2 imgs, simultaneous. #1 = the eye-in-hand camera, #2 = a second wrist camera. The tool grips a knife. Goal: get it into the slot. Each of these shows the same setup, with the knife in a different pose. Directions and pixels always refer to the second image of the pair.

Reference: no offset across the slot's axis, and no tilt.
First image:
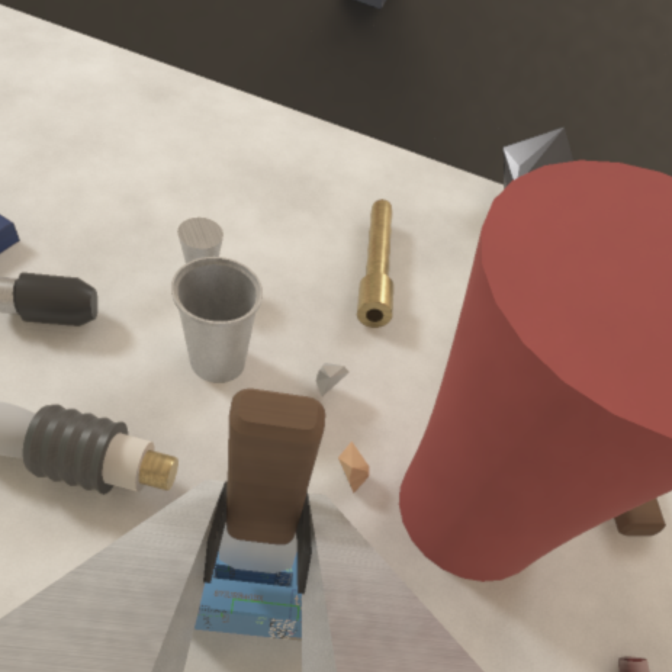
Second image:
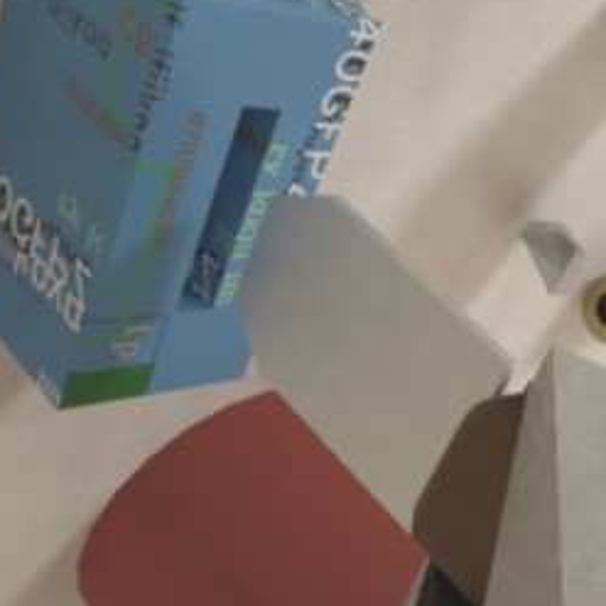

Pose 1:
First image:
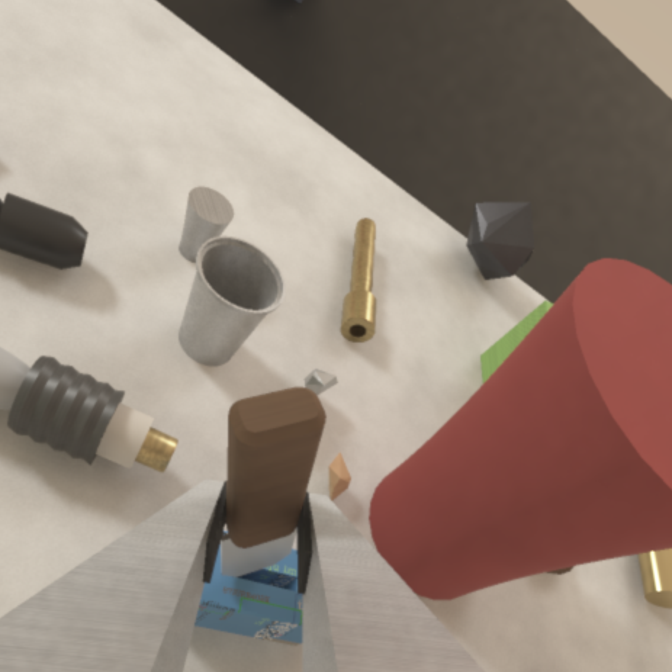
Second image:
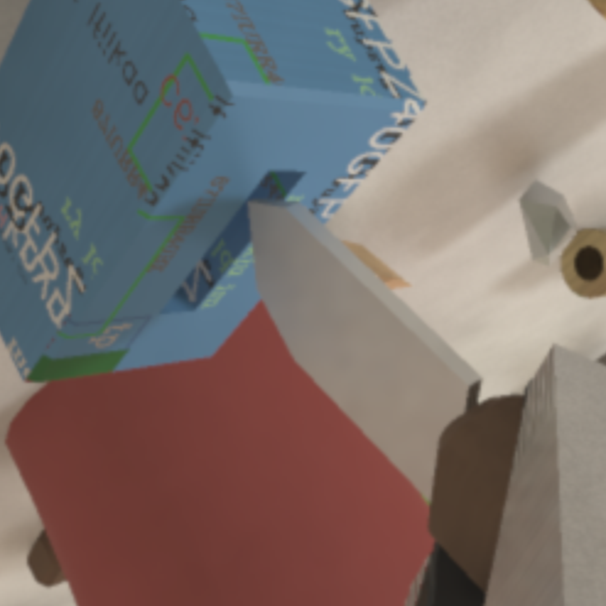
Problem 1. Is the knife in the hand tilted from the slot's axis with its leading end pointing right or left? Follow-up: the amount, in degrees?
left, 13°
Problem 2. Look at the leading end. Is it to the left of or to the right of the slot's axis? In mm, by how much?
right, 2.8 mm
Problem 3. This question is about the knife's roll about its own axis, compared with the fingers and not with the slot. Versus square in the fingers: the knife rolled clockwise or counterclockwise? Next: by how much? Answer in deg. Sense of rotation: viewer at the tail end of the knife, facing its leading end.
counterclockwise, 26°
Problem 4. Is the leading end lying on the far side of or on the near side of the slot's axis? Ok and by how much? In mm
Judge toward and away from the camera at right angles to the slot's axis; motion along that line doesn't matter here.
near side, 1.9 mm
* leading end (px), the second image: (255, 245)
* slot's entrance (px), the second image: (228, 246)
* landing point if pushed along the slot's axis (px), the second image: (246, 229)
